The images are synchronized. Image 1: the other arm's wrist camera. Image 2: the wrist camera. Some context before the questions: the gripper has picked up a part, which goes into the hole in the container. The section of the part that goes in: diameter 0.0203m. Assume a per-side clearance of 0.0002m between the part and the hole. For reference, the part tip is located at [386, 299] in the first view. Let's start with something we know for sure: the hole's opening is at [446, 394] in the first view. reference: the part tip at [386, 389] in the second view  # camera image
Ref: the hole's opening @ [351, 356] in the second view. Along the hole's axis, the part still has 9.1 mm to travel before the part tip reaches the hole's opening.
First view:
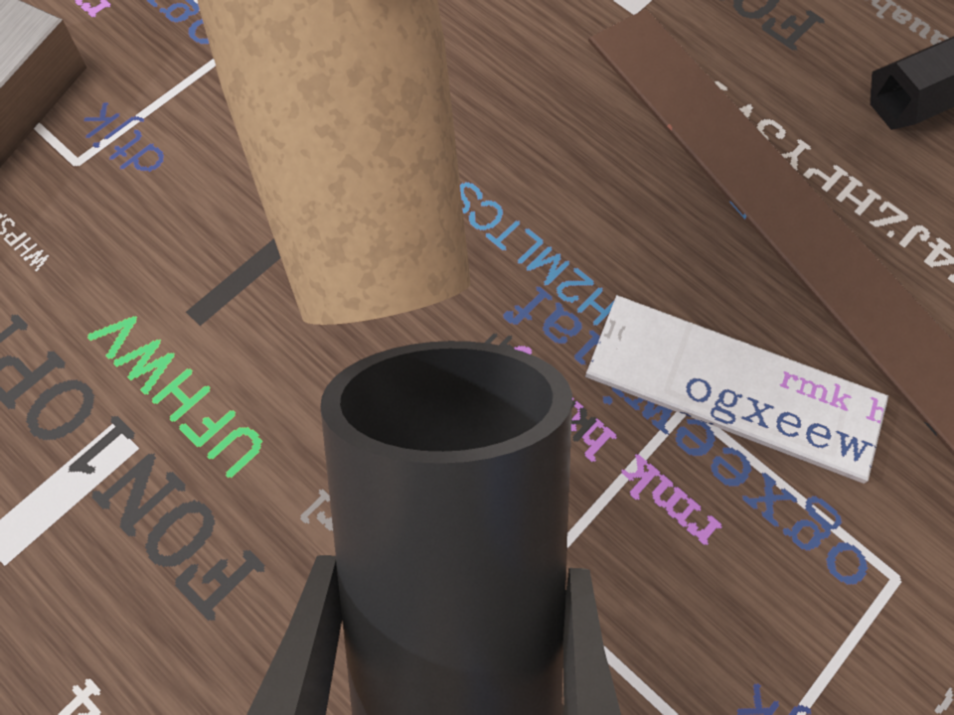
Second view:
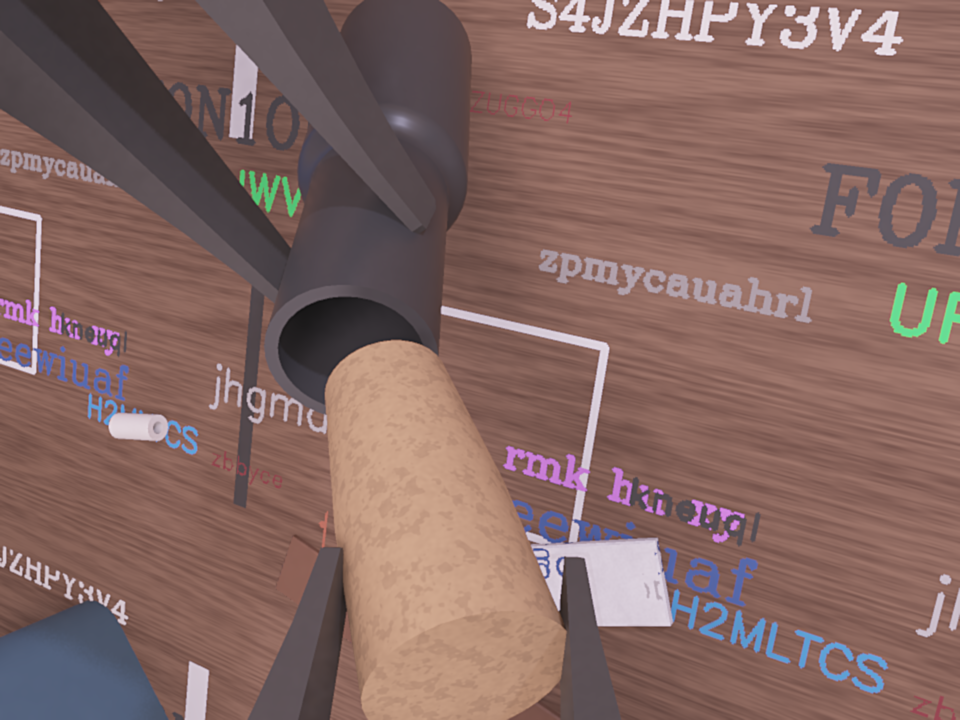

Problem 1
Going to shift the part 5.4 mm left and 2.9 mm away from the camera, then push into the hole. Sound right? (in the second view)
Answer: No. Tilt the part's back end 15° left, pivoting on its leading end. Then make that move, and guide it straight in.
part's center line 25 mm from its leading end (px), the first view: [326, 29]
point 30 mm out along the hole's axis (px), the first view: [436, 79]
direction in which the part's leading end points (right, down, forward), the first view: [0.19, 0.95, 0.25]
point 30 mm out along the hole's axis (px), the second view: [323, 518]
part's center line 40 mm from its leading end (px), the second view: [460, 647]
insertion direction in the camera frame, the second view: [0.00, -0.63, 0.78]
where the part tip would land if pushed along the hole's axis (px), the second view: [392, 346]
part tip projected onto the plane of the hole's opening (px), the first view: [392, 383]

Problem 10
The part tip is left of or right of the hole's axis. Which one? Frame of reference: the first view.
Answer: left

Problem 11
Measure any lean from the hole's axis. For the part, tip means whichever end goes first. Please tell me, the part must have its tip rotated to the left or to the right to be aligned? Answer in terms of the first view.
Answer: To the left.

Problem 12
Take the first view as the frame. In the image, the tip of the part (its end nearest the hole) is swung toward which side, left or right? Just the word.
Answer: right

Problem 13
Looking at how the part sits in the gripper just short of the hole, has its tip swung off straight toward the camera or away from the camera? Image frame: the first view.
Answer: Its tip has swung 12° toward the camera.
